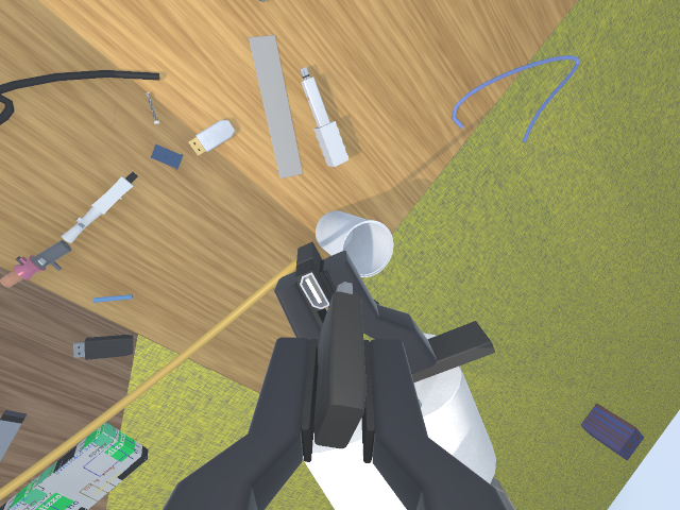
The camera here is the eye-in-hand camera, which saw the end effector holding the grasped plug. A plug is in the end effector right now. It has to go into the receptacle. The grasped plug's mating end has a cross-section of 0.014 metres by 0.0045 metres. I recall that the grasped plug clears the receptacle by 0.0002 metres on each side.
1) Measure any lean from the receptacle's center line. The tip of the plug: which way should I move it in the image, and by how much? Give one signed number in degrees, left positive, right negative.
5°
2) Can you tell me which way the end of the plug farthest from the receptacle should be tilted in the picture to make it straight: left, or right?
Right
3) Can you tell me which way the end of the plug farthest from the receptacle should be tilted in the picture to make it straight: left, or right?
Right
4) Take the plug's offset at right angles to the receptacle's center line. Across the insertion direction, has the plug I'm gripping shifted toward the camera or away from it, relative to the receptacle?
It has shifted toward the camera.
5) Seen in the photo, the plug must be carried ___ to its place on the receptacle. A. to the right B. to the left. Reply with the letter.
B
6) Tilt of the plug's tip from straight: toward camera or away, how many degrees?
Toward, 7°
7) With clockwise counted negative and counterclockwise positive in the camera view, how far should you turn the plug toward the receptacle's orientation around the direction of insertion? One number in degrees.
+39°
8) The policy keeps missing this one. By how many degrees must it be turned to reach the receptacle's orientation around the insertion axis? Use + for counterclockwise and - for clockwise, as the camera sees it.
39°
